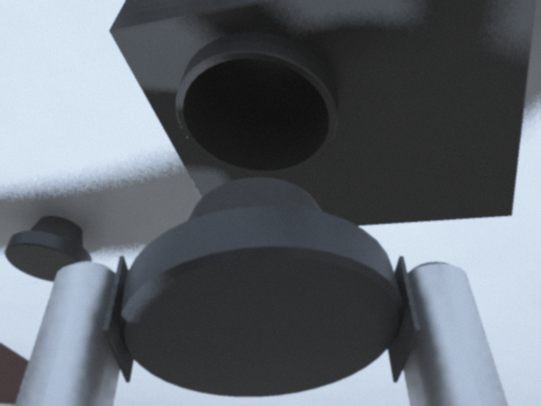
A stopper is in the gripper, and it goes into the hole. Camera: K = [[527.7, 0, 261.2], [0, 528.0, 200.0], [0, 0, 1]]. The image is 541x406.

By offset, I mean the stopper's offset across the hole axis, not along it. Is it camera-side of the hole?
No.

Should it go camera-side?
Yes.

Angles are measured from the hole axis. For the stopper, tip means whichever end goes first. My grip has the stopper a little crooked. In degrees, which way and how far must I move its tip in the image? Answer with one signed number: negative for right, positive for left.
-10°

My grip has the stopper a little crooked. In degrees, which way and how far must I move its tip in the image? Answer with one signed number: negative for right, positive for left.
-10°

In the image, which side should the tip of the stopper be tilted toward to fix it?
Right

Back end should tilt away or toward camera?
away

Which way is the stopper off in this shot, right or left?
It's off to the right.
